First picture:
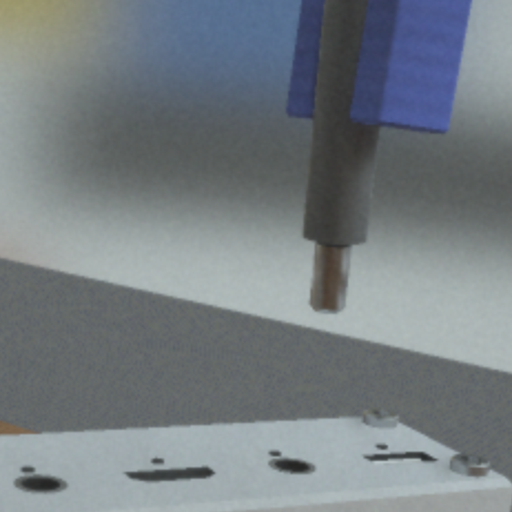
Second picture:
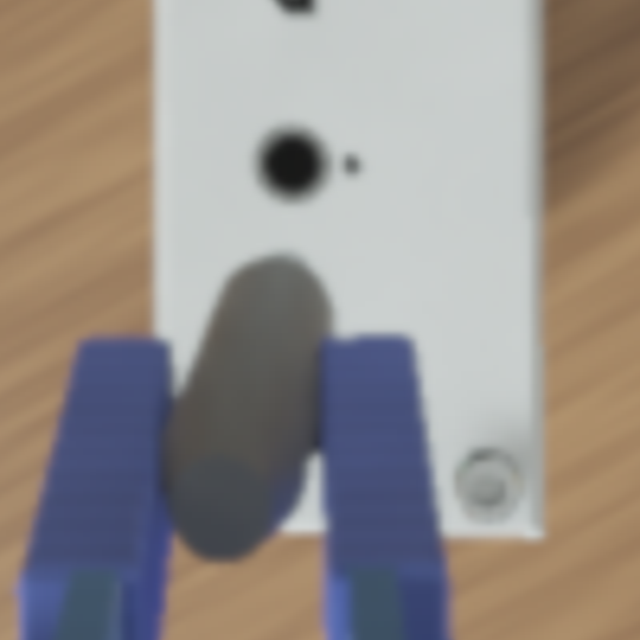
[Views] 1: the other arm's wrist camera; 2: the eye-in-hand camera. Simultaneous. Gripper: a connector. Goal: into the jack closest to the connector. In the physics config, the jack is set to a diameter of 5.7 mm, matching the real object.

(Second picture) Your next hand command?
Swing the connector's tail end 3° to the right and 3° further from the camera, pivoting on its tip. Shift the connector 0.6 mm to the left and 2.7 mm nearer to the camera. Then slide it straight in.

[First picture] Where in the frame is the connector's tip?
[326, 310]

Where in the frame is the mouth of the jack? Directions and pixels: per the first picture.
[292, 466]

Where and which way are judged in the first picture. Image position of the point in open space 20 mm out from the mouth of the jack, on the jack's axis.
[308, 342]

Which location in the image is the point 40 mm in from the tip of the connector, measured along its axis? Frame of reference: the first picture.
[356, 27]

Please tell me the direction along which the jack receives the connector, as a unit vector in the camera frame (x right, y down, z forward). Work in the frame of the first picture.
[-0.09, 0.93, 0.36]

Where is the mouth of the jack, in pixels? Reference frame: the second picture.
[292, 164]

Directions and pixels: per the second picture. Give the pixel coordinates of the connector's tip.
[285, 280]

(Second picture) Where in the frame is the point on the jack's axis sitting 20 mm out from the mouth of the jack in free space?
[284, 229]

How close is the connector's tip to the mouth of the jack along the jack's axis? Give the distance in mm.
24.8 mm

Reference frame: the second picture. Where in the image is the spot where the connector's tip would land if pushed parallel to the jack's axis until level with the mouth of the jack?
[295, 192]

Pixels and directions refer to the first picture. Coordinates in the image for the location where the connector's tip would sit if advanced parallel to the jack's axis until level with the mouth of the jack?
[305, 464]

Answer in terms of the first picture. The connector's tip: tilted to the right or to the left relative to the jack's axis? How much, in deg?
Right, 2°
